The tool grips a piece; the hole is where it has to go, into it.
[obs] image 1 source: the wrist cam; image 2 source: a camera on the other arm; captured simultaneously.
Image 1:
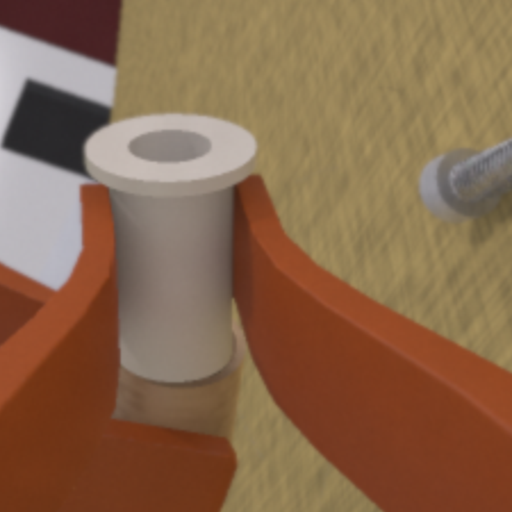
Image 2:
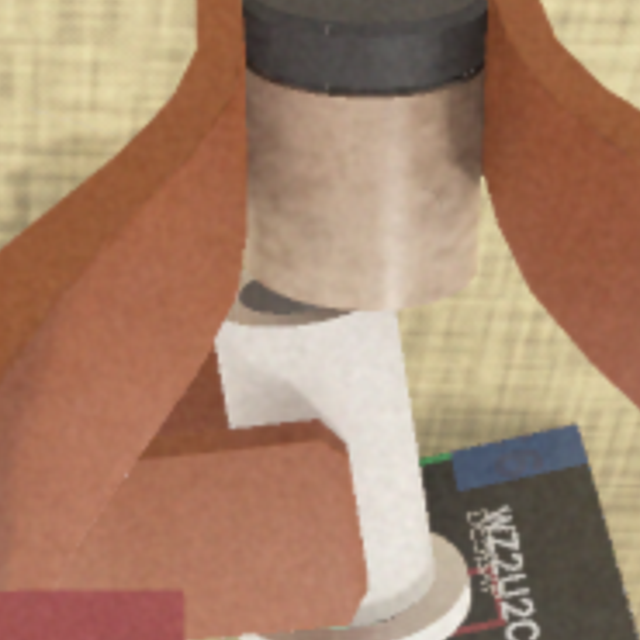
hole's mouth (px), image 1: (173, 338)
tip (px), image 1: (173, 348)
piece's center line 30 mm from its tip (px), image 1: (169, 146)
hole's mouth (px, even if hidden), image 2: (359, 256)
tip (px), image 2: (298, 288)
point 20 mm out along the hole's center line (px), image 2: (356, 462)
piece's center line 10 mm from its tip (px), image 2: (316, 395)
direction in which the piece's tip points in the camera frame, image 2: [-0.17, -0.96, -0.21]
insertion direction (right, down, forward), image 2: [-0.03, -0.96, -0.29]
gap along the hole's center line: 2.7 mm
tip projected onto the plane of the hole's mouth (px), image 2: (298, 260)
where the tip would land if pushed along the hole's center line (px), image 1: (171, 363)
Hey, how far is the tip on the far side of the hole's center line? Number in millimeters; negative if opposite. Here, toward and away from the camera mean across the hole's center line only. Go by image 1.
-5.2
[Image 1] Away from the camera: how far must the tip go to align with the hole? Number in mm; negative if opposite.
5.2
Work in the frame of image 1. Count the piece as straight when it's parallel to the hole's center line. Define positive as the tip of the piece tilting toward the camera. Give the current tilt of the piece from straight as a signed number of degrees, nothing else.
8.2
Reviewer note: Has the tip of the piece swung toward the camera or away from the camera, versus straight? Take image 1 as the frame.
The tip has swung 8.2° toward the camera.
